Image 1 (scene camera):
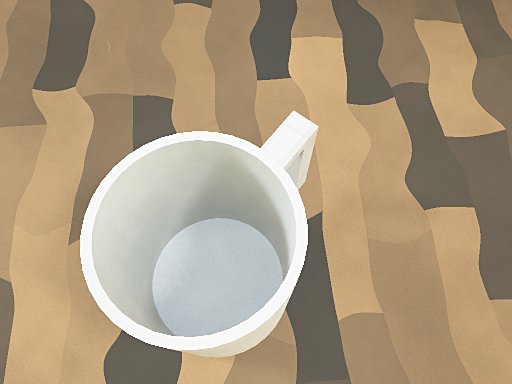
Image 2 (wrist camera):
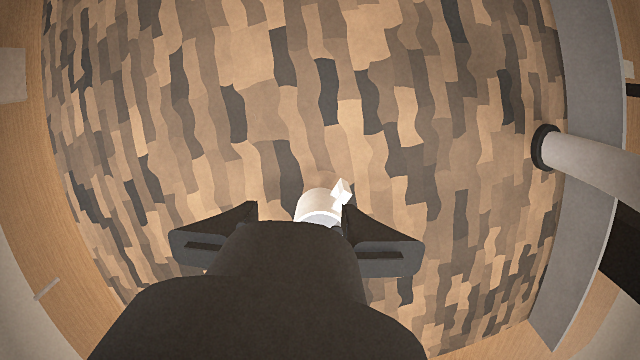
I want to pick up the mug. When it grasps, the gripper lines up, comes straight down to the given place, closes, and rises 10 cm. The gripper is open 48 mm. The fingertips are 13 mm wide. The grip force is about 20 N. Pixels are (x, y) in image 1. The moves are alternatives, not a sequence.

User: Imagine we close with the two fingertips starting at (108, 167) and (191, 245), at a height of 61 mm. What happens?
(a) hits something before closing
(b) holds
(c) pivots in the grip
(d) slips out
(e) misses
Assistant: b

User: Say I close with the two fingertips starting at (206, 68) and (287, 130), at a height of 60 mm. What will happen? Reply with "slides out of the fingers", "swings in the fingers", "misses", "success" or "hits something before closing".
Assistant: hits something before closing

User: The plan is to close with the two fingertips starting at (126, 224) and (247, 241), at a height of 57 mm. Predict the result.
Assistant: A finger hits the mug on the way in.

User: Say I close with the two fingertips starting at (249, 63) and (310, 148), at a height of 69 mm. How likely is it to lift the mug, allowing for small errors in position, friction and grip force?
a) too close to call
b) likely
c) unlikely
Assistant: a
